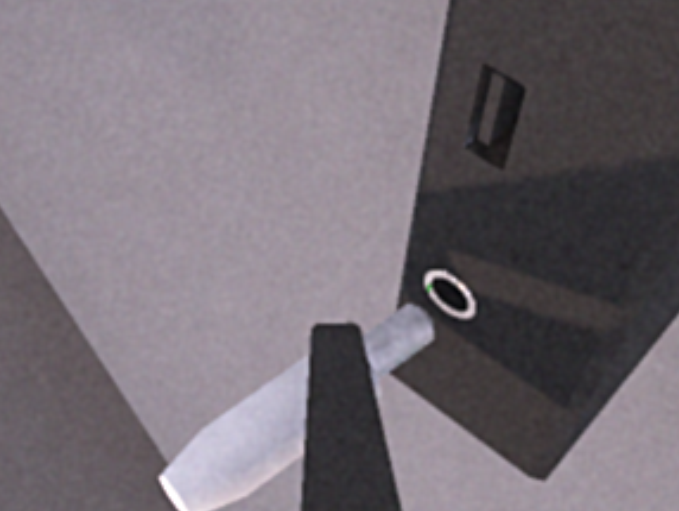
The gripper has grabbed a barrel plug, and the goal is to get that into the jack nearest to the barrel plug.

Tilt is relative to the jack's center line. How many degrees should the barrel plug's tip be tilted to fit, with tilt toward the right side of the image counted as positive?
-10°

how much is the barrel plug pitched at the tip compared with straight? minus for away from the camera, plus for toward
+4°

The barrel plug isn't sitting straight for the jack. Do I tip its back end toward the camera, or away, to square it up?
Toward

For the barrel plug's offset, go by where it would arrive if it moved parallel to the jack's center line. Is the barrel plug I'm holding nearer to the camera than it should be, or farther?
It's farther than it should be.

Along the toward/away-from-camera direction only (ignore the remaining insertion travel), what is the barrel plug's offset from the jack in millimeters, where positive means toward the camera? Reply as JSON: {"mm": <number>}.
{"mm": -2}

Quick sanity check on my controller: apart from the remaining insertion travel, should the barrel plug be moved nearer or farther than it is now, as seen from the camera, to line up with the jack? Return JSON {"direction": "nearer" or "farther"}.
{"direction": "nearer"}
